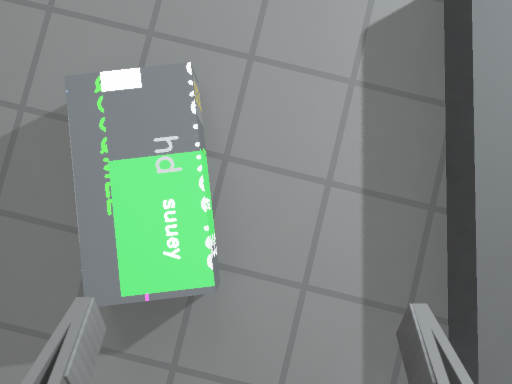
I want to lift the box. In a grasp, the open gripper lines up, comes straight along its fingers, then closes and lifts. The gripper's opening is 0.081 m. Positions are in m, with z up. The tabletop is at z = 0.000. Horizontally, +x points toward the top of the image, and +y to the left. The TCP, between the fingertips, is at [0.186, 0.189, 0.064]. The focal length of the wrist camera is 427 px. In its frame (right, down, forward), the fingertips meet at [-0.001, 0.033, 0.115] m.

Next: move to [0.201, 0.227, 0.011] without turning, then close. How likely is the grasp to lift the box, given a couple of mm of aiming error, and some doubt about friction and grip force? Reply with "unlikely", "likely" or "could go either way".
likely

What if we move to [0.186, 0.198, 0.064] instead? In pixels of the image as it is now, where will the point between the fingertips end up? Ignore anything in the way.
[219, 316]

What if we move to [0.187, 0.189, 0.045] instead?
[251, 299]
